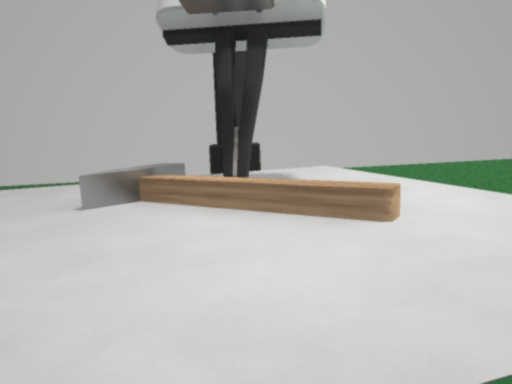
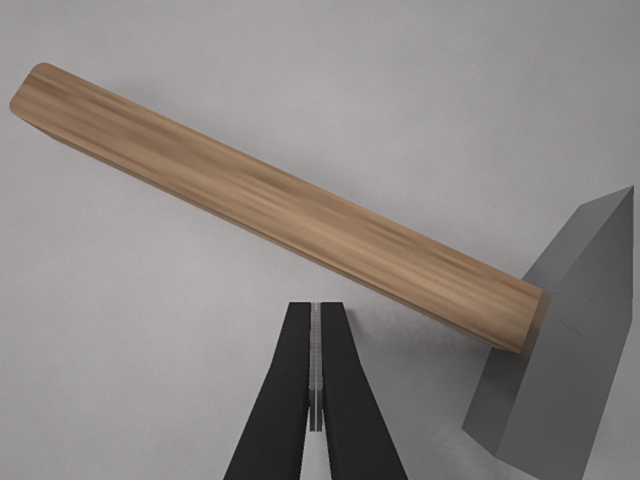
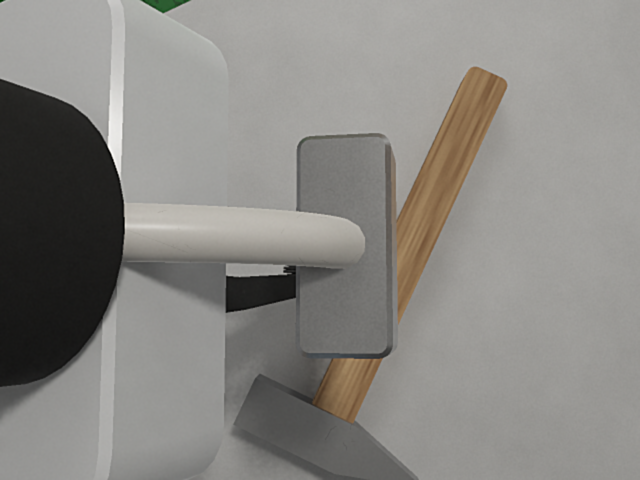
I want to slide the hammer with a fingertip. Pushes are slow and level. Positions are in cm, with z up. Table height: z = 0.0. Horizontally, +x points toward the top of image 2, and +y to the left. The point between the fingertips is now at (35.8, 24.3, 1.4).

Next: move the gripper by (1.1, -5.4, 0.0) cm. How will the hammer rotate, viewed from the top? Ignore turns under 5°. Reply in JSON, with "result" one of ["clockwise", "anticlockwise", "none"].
{"result": "clockwise"}
